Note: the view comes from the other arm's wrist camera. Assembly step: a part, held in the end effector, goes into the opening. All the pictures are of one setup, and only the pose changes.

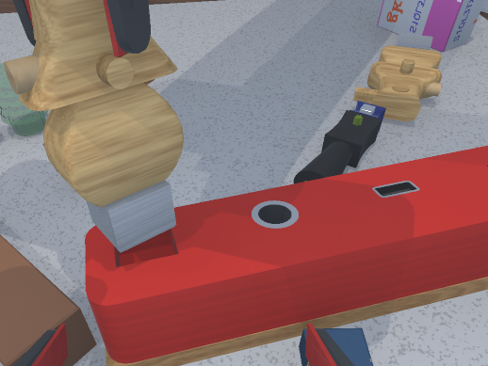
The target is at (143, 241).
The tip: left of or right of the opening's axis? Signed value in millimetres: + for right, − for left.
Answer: -1.8
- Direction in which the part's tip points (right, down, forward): [0.09, 0.79, 0.60]
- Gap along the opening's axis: 7.7 mm

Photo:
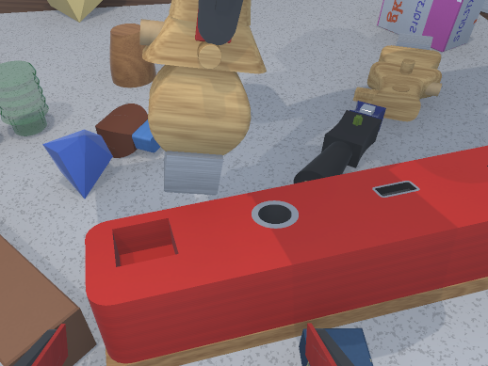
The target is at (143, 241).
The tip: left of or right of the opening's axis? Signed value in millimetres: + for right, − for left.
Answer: +17.6
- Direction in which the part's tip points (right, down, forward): [-0.12, 0.78, 0.62]
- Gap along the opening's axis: 3.1 mm

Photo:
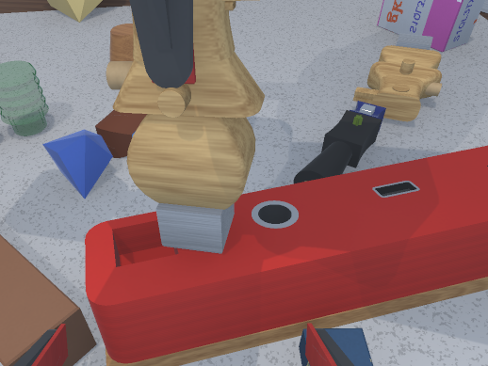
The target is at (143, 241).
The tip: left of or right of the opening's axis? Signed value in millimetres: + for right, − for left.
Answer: +17.1
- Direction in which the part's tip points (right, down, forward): [0.07, 0.77, 0.64]
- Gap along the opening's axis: 1.1 mm

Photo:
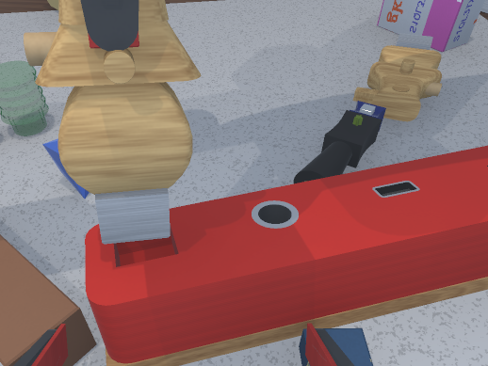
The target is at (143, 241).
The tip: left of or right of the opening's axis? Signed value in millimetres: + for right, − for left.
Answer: -1.4
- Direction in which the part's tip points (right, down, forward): [-0.01, 0.81, 0.59]
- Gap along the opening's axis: 9.6 mm

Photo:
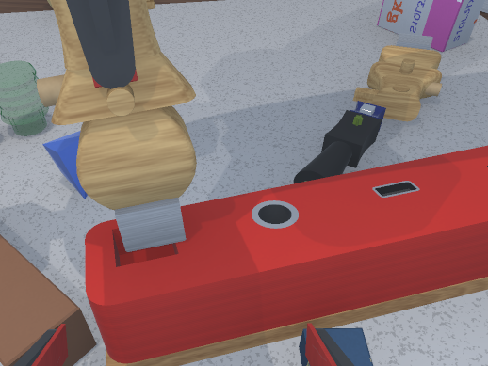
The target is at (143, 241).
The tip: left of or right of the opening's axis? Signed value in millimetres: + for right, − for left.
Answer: +3.7
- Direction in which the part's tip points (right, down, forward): [0.12, 0.78, 0.62]
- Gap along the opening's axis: 0.5 mm

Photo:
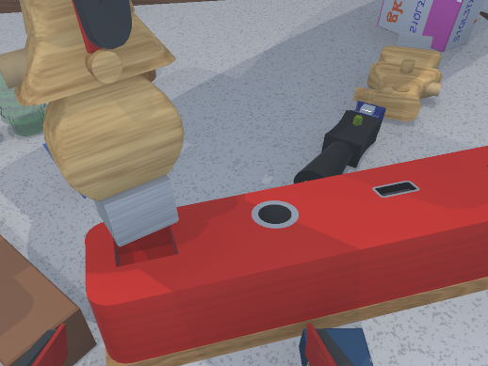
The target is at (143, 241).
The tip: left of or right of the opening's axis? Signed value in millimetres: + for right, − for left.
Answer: -0.3
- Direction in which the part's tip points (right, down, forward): [0.14, 0.77, 0.62]
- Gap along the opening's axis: 9.8 mm

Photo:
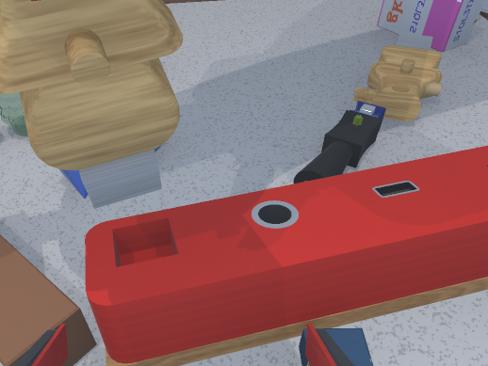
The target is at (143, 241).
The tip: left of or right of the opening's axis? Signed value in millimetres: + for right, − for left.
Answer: -2.3
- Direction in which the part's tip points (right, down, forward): [0.00, 0.45, 0.89]
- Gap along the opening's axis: 23.7 mm
